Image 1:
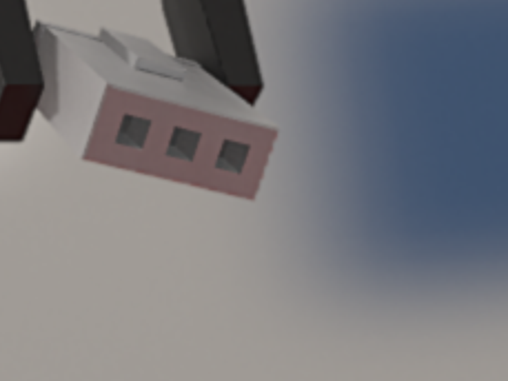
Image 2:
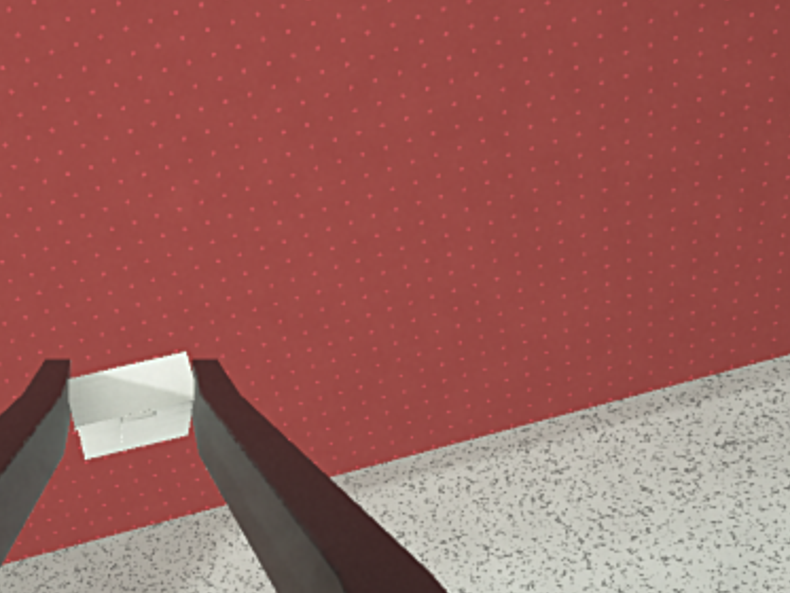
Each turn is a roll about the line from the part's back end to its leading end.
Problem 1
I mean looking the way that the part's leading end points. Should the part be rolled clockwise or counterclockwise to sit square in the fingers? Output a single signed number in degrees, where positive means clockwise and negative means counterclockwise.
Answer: +14
